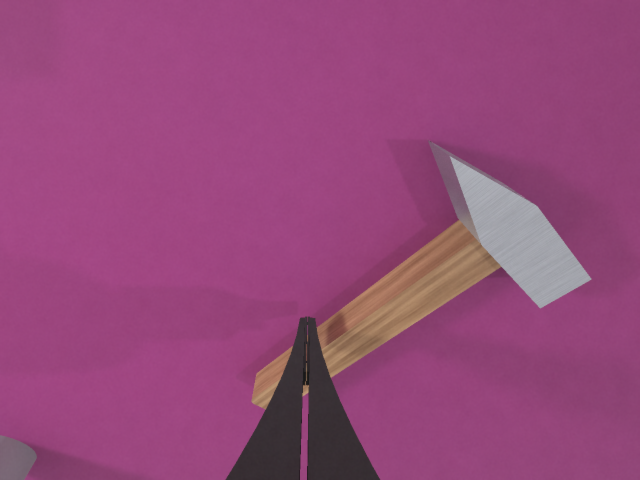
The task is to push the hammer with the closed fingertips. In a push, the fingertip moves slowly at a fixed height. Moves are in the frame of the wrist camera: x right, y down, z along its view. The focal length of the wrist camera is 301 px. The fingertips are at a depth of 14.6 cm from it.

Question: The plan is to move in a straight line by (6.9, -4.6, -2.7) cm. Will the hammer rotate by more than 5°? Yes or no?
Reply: No

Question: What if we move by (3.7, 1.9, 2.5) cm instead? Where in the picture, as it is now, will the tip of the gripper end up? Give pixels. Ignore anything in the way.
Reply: (374, 345)

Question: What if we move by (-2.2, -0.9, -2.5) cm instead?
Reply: (249, 318)

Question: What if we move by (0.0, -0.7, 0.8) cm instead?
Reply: (308, 306)

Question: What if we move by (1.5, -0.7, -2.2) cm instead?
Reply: (341, 320)
